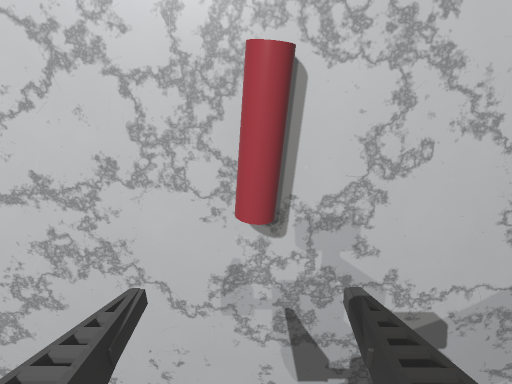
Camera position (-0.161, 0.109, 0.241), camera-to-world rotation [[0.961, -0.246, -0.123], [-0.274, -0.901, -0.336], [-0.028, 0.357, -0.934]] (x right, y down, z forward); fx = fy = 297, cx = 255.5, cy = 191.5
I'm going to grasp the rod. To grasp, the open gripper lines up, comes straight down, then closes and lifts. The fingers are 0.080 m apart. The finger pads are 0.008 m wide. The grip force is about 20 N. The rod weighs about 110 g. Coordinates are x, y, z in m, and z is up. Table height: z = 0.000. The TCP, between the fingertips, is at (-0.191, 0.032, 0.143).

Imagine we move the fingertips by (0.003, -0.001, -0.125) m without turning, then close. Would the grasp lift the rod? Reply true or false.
true
